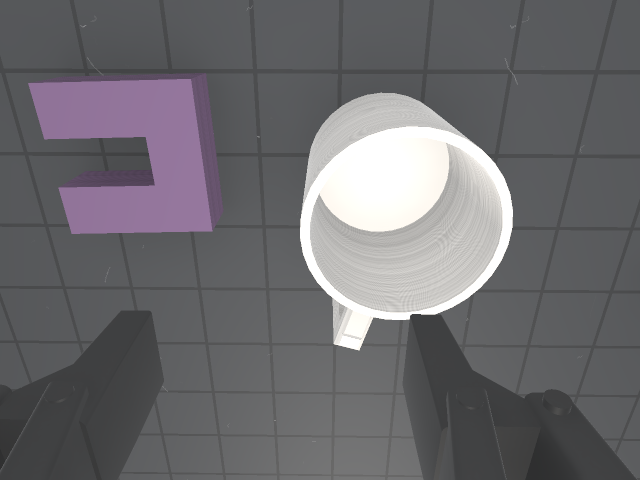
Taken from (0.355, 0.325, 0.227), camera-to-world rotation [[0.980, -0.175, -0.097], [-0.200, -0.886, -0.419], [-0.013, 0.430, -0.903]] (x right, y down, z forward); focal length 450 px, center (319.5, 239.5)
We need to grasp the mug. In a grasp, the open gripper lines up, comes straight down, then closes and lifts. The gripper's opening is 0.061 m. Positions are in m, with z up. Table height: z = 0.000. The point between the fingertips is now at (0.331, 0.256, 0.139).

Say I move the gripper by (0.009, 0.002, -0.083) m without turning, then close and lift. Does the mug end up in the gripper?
Yes

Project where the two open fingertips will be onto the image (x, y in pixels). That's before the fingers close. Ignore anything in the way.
(245, 209) and (394, 211)

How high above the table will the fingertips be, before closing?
0.056 m
